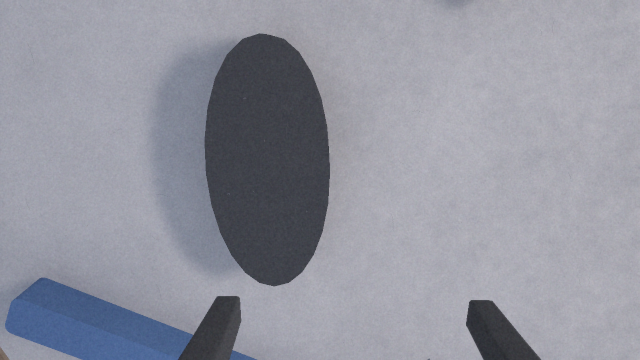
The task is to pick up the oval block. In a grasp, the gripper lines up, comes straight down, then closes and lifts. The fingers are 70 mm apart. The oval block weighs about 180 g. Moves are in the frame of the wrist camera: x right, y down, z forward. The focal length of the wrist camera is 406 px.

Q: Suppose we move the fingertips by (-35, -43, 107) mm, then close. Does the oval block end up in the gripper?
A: Yes
